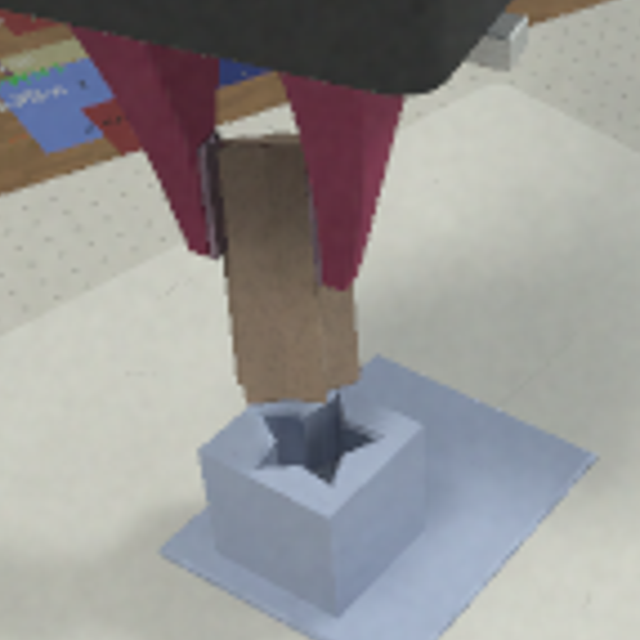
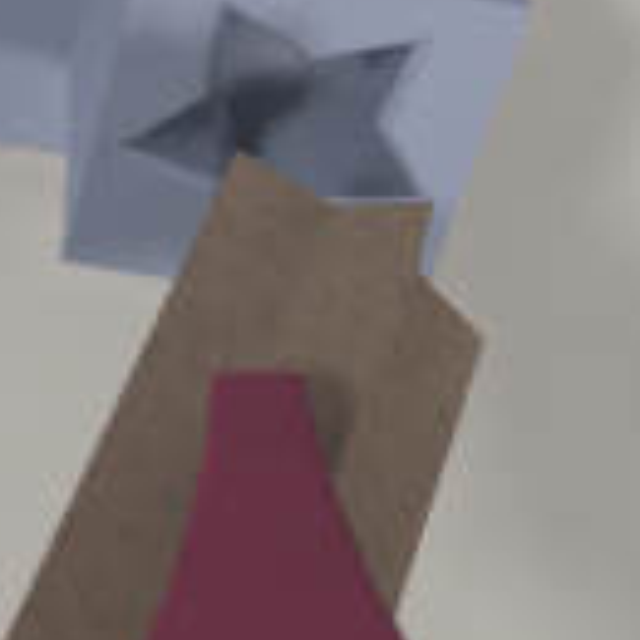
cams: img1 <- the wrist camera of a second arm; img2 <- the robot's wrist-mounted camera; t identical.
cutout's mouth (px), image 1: [312, 437]
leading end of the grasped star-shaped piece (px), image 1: [295, 390]
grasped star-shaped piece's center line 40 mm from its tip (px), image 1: [276, 191]
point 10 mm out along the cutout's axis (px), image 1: [308, 402]
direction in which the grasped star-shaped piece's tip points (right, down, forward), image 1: [0.04, 0.92, 0.39]
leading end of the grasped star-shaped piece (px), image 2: [334, 261]
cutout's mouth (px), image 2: [288, 139]
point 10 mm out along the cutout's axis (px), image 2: [296, 209]
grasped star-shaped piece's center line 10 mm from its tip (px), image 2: [295, 356]
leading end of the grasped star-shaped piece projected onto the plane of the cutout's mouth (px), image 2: [318, 150]
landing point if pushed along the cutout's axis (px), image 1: [301, 444]
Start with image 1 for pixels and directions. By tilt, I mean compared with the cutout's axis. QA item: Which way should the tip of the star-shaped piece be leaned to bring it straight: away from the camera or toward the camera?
The tip should be leaned 25° away from the camera.
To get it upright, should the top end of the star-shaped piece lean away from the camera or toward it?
toward
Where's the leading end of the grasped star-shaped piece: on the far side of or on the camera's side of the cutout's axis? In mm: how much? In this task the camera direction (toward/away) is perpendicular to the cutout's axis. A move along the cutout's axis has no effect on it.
camera's side, 1.7 mm
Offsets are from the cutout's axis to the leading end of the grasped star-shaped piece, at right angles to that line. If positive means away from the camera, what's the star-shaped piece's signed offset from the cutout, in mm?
-1.7 mm
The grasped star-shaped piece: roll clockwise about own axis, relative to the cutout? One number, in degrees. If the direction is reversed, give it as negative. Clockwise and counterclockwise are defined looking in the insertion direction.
-13
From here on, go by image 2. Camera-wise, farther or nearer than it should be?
Farther
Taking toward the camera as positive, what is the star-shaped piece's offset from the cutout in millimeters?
-1.6 mm
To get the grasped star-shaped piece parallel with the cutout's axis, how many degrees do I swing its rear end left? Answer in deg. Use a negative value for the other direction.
-23
